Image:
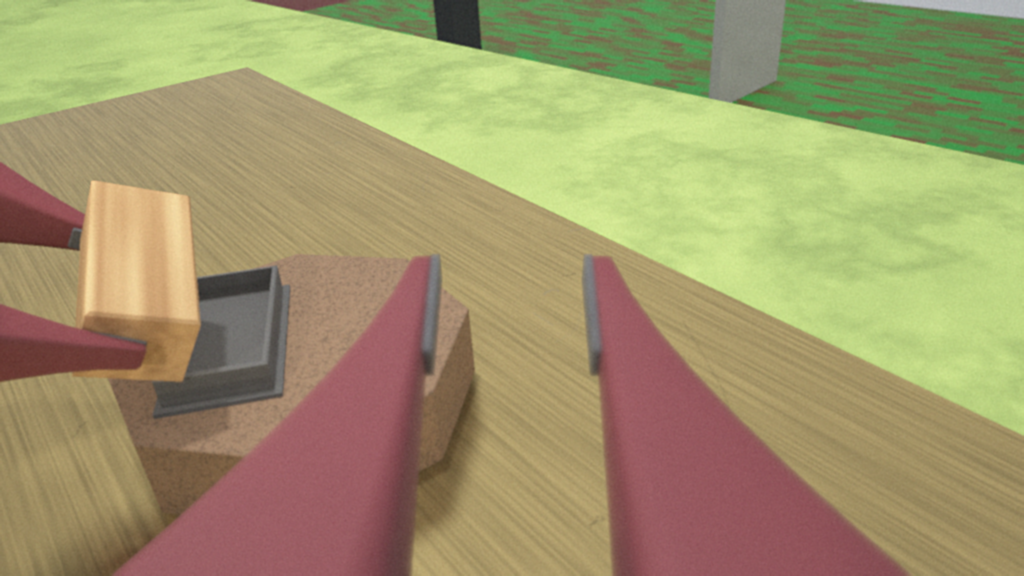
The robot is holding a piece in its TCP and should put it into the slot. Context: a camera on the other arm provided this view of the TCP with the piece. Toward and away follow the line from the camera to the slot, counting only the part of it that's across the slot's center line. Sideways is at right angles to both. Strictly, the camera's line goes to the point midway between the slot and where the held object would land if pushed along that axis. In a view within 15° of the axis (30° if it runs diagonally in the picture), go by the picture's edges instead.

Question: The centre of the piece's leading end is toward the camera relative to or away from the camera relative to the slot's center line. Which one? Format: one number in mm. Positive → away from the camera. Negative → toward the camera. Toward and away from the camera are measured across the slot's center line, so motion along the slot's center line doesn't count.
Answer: -2.0
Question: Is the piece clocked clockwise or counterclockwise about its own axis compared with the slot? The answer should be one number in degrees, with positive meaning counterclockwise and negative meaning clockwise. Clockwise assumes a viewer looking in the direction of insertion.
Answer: 10
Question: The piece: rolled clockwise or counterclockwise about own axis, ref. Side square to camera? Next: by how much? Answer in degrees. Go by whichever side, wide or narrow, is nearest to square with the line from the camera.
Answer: Counterclockwise, 9°
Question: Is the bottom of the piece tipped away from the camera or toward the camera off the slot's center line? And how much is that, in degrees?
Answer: Away, 20°
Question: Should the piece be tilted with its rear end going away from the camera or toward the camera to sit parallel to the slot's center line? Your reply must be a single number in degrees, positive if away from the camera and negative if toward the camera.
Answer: 20
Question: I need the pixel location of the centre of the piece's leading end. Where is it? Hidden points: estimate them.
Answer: [128, 309]
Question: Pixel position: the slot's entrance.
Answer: [221, 316]
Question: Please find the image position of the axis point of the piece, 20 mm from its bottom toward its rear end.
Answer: [142, 253]
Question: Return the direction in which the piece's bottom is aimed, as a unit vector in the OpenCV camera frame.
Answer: [-0.44, 0.71, 0.55]
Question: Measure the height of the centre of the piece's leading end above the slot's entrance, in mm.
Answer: 11.3 mm
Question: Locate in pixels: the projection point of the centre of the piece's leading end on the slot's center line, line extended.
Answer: [210, 282]
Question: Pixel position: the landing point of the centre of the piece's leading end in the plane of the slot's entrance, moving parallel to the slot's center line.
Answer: [141, 344]
